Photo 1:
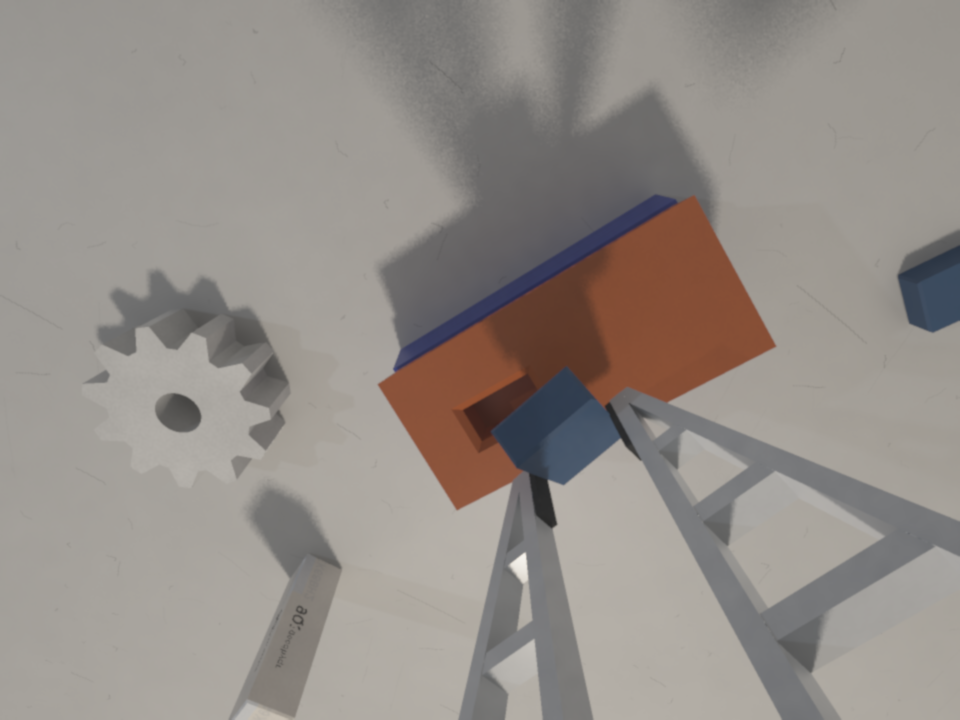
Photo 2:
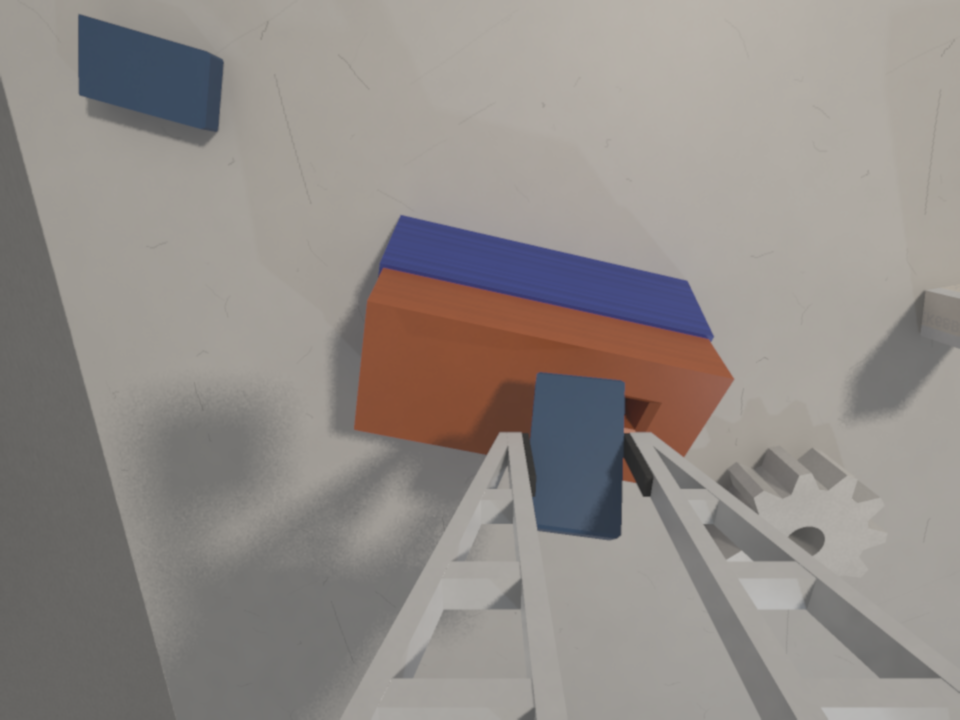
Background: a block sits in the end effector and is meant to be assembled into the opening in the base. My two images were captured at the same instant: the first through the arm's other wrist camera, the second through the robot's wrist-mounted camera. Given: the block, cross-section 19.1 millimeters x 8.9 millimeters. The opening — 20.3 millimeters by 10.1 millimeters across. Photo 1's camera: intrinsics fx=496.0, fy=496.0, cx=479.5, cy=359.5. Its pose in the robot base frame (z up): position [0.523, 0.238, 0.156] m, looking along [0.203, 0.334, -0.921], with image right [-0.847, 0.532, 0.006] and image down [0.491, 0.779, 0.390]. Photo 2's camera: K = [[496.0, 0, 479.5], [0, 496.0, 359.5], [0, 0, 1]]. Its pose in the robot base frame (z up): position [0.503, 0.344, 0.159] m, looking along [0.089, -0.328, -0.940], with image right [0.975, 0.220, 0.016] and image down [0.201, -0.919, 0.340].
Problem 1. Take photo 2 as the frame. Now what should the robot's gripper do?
Swing the block's back end 15° right and 31° closer to the camera, pivoting on its tip. Roll it 13° clockwise, as seen from its back end. Move the block 5.0 mm right and 20.2 mm farther from the camera. Then push it straight in.
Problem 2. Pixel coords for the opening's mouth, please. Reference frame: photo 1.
[503, 410]
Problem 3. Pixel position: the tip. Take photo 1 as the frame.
[583, 445]
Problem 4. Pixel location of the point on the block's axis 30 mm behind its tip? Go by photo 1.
[545, 419]
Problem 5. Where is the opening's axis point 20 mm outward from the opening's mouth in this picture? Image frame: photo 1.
[496, 434]
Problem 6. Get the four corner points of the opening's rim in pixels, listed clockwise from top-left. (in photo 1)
[461, 412], [527, 375], [547, 408], [480, 443]
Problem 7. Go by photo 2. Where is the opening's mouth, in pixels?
[607, 414]
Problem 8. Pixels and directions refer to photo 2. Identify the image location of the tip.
[578, 381]
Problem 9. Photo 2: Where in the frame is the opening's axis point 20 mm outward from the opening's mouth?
[622, 470]
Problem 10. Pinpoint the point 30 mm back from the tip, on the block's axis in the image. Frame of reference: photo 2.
[569, 518]
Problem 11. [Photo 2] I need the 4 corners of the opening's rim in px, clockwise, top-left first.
[576, 391], [651, 407], [636, 435], [564, 420]
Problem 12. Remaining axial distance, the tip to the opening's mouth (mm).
9.9 mm
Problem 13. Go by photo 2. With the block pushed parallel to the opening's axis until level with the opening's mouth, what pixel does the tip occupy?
[573, 357]
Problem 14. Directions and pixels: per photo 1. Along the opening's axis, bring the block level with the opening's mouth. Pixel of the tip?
[580, 432]
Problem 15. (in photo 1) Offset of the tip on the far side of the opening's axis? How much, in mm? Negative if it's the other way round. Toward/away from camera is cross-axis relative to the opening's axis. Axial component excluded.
5.2
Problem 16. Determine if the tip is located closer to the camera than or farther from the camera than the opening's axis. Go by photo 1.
Farther
